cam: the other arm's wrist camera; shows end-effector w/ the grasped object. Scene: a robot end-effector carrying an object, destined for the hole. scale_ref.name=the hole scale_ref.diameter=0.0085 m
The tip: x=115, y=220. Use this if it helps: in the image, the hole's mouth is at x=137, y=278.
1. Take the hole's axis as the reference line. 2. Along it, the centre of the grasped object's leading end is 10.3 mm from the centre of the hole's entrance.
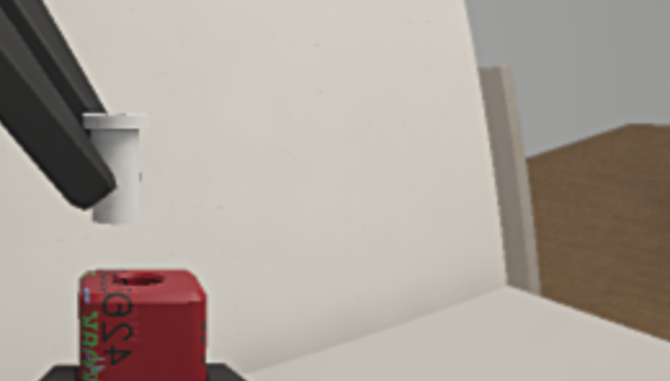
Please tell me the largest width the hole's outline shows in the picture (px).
51 px
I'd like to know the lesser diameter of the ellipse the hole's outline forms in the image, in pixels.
11 px
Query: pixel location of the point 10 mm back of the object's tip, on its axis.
x=115, y=159
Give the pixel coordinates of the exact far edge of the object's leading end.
x=115, y=217
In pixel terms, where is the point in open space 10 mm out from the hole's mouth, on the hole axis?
x=137, y=219
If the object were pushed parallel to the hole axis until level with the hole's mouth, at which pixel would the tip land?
x=115, y=282
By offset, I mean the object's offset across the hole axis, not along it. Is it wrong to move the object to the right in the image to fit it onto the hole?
No
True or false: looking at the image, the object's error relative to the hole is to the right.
False
